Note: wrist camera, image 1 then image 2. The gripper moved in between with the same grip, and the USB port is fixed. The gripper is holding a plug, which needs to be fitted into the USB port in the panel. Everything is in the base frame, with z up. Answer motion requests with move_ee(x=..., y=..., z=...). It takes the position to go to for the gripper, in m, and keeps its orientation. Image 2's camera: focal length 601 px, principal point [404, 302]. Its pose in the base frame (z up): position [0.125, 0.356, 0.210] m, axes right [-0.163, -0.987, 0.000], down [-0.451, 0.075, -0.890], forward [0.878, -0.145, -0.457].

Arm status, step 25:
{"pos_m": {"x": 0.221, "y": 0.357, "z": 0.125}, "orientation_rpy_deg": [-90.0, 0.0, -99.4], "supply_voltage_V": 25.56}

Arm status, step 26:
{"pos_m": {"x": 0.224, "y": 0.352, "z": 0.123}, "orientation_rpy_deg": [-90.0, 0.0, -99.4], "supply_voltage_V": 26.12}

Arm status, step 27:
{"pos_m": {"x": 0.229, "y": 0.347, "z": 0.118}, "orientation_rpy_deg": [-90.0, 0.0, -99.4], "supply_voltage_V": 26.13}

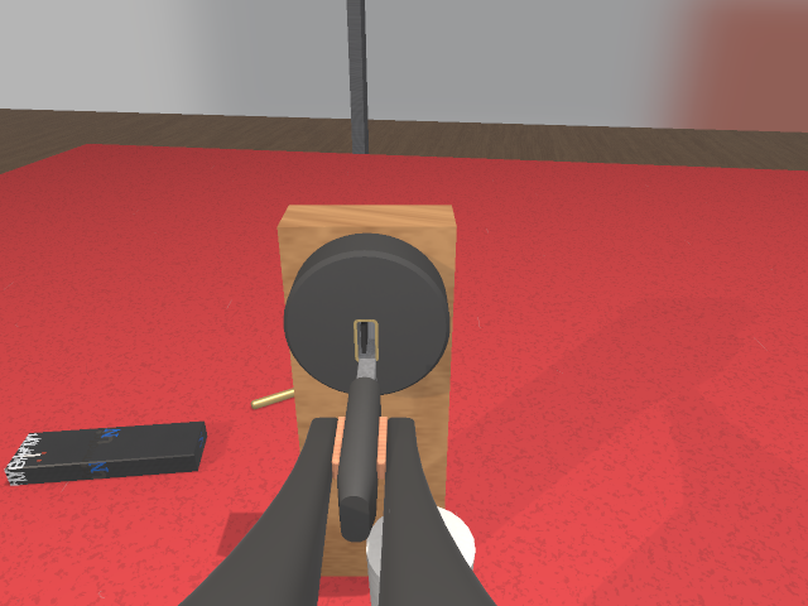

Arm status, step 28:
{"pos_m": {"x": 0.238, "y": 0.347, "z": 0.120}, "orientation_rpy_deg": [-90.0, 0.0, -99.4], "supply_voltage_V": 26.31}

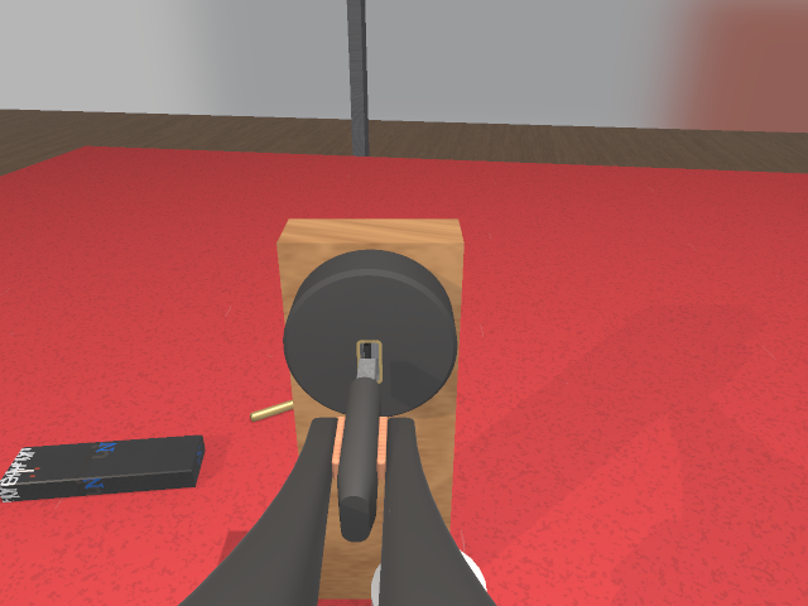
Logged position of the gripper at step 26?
{"x": 0.224, "y": 0.352, "z": 0.123}

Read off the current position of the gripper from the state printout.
{"x": 0.238, "y": 0.347, "z": 0.120}

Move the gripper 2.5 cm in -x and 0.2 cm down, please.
move_ee(x=0.213, y=0.347, z=0.118)

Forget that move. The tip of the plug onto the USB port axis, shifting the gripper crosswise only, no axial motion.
move_ee(x=0.238, y=0.347, z=0.120)
